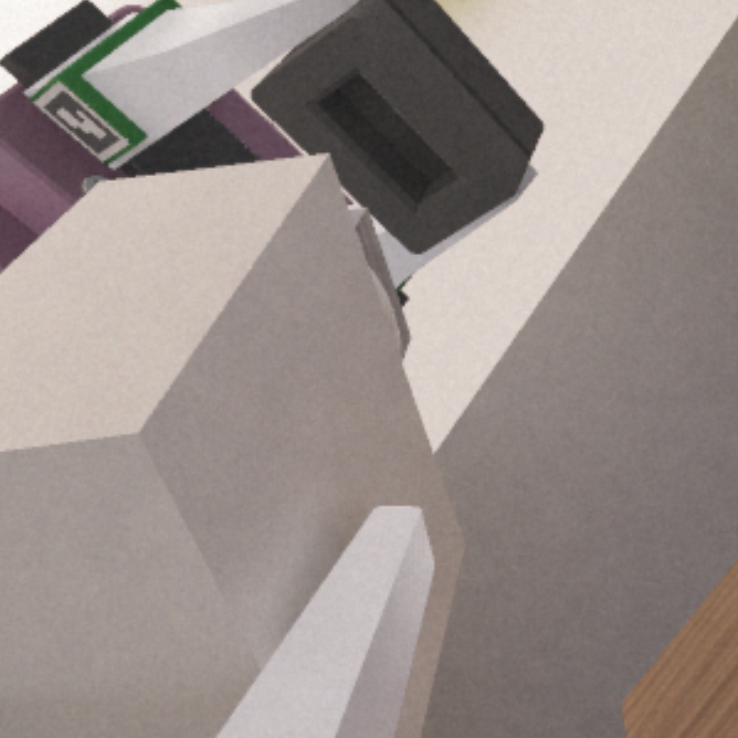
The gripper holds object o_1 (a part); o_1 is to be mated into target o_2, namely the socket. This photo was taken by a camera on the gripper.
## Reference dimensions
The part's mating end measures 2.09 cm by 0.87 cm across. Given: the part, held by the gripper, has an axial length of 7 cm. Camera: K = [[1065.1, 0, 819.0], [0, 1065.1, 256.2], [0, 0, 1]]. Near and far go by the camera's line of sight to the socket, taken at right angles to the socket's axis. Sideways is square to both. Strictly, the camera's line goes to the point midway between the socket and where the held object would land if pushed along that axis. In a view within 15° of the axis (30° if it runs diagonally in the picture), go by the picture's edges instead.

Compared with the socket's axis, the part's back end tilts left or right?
Right

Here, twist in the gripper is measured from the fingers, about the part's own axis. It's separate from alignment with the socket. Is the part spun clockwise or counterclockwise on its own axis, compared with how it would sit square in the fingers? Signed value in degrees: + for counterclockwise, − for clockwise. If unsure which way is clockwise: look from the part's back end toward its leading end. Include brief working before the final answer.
Across its leading end, its midline runs from (328, 280) to (389, 272)
Square in the fingers, that would run from (327, 278) to (390, 274)
So it's rolled about 4° counterclockwise
Answer: +4

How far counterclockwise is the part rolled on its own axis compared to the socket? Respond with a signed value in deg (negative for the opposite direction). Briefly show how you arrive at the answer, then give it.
Across its leading end, its midline runs from (328, 280) to (389, 272)
Matched to the socket, that would run from (336, 291) to (381, 260)
So it's rolled about 28° clockwise
Answer: -28

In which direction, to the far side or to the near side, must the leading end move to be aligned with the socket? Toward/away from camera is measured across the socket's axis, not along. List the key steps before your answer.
Leading end at (358, 276), socket at (387, 144)
Gap along the axis ≈ 27.1 mm
Pushed straight in, it lands at (418, 177)
Its miss has a component of 13.5 px to the far side
Scale that way ≈ 5.33 px/mm
Offset = 13.5 / 5.33 = 2.5 mm
Answer: Near side

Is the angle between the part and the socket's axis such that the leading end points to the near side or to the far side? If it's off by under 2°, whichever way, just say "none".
Far side

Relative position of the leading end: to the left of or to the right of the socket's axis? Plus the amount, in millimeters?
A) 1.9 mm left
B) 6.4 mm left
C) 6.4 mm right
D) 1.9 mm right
C

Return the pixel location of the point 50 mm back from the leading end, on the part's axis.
(225, 541)

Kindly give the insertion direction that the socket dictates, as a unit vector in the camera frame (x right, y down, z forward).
[-0.02, -0.56, 0.83]

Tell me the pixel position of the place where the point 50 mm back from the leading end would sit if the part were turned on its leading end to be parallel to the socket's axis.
(182, 569)
